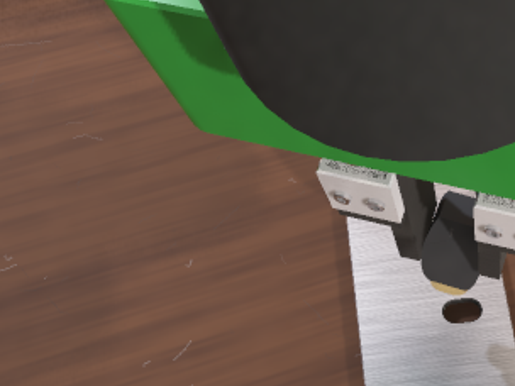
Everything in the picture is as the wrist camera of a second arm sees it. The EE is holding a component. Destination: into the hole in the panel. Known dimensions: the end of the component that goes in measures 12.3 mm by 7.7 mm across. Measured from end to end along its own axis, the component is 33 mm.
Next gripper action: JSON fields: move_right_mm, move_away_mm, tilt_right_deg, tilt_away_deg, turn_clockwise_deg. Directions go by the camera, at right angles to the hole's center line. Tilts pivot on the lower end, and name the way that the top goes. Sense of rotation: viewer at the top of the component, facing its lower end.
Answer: {"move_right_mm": 5.0, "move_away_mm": 2.0, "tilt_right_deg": -5, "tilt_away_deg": -8, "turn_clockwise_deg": -24}
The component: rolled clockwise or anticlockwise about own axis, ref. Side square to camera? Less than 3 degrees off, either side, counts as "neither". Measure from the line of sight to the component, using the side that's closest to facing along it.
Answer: Clockwise
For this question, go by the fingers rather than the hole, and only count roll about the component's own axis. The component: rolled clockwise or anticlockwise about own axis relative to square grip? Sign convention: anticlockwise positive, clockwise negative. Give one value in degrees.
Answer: 0.9
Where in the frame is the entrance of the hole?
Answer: (462, 310)
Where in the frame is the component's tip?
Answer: (449, 284)
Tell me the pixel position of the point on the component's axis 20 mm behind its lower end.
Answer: (457, 241)
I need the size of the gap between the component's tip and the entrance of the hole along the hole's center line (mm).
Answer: 21.4 mm
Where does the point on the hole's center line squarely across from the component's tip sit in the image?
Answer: (465, 279)
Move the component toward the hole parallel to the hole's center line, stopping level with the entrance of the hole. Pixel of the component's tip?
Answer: (447, 314)
